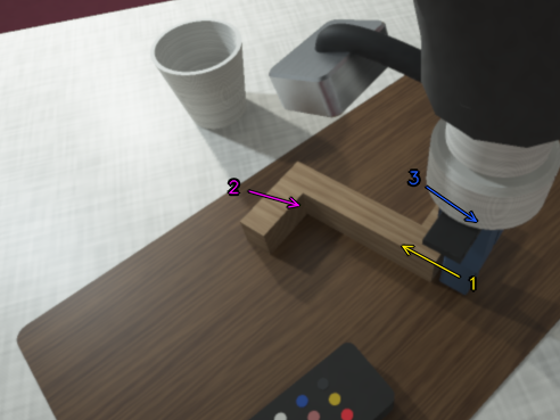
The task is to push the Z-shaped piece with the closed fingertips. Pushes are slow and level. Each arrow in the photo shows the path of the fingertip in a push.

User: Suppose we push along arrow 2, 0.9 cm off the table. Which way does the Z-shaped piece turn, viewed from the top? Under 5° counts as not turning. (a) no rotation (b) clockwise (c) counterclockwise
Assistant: a
